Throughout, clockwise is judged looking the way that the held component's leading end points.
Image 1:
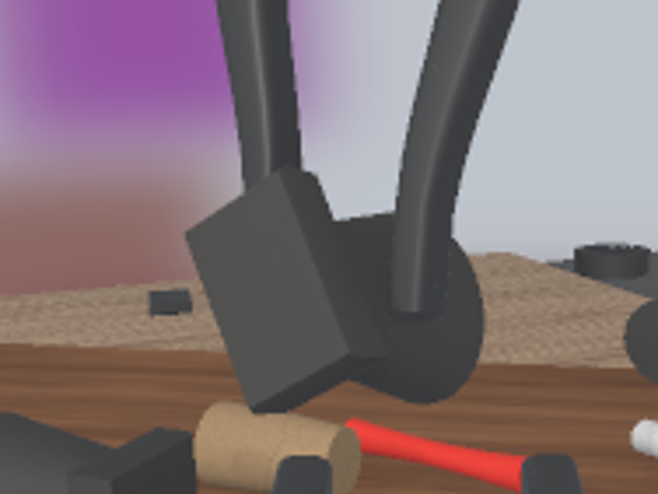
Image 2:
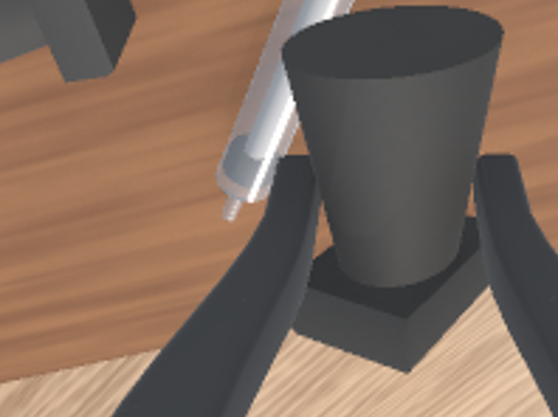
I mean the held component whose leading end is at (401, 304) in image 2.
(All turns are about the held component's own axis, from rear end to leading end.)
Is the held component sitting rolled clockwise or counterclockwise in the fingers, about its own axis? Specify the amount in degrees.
clockwise, 31°
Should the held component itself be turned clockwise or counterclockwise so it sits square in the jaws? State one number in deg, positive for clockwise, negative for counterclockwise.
-31
